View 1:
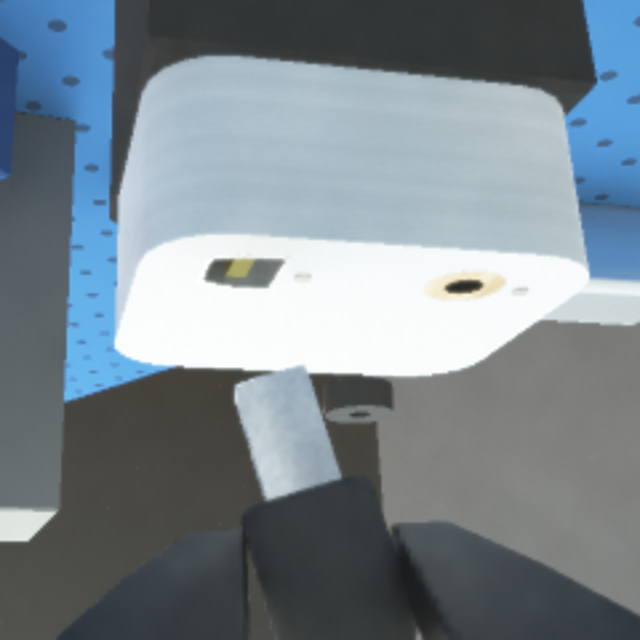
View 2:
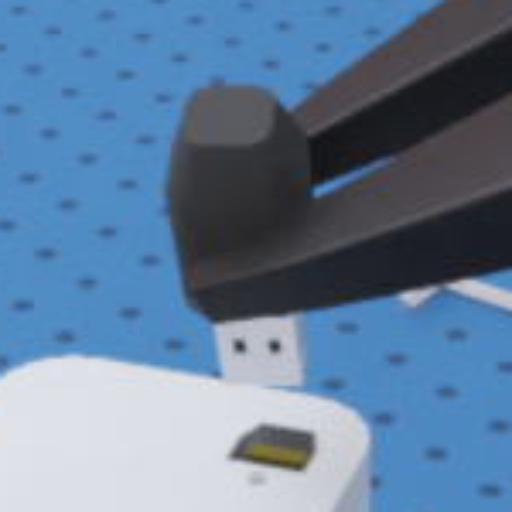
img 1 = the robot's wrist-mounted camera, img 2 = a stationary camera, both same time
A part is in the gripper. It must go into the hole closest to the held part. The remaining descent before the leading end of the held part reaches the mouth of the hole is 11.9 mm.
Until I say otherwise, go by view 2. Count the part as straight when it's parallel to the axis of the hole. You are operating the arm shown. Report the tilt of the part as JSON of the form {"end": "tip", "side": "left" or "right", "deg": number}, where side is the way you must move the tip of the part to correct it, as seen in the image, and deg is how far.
{"end": "tip", "side": "left", "deg": 5.3}
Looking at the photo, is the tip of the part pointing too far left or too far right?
It's pointing too far right.
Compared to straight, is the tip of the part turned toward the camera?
No
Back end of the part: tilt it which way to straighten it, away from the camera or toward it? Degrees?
Away from the camera, 14.4°
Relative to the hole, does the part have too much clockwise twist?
No.
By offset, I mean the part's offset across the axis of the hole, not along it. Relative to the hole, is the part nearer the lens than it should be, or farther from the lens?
Nearer
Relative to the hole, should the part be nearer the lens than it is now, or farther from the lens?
Farther
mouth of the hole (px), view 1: (241, 272)
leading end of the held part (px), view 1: (268, 381)
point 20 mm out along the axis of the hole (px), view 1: (246, 459)
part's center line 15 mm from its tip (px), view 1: (312, 526)
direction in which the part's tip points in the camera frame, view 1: [-0.27, -0.92, 0.30]
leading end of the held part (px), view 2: (267, 361)
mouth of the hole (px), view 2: (276, 446)
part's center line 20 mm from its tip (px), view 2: (243, 212)
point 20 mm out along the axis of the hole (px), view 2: (272, 279)
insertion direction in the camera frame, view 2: [-0.02, 0.76, 0.65]
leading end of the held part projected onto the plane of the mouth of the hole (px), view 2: (269, 459)
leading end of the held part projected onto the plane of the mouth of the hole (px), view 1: (264, 273)
